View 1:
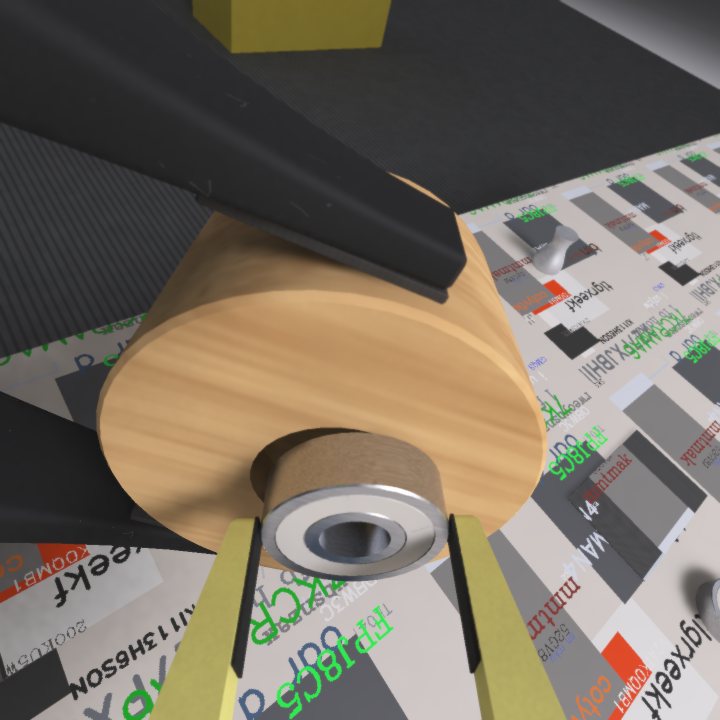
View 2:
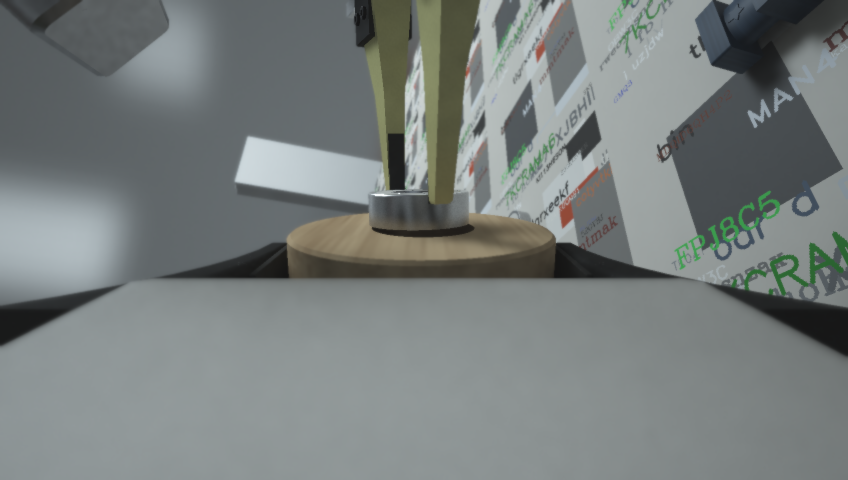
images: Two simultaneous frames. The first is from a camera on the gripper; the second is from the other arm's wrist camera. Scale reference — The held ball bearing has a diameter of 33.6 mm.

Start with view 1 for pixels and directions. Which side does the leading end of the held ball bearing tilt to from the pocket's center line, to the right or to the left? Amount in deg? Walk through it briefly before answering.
Leading end at [354, 488]
10 mm back along its center line: [355, 537]
If it were straight, that would be at [352, 537]
The difference has a component of 2.4 px to the right
At about 5.59 px/mm, that's 2.4 / 5.59 = 0.4 mm
Its rear end leans asin(0.4 / 10) = 2° that way, so its leading end points to the left
=> Left, 2 deg
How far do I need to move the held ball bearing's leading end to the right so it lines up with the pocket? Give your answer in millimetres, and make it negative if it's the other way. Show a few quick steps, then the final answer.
Leading end at [354, 488], pocket at [336, 484]
Gap along the axis ≈ 0.9 mm
Pushed straight in, it lands at [354, 484]
Its miss has a component of 17.7 px to the right
Scale that way ≈ 5.09 px/mm
Offset = 17.7 / 5.09 = 3.5 mm
=> -3.5
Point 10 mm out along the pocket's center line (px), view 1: [333, 532]
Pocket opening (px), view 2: [423, 227]
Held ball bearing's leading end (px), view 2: [419, 223]
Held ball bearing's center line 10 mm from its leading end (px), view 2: [418, 193]
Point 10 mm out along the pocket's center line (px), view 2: [423, 197]
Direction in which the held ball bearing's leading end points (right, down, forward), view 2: [0.02, 0.99, 0.17]
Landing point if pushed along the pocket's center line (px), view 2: [419, 225]
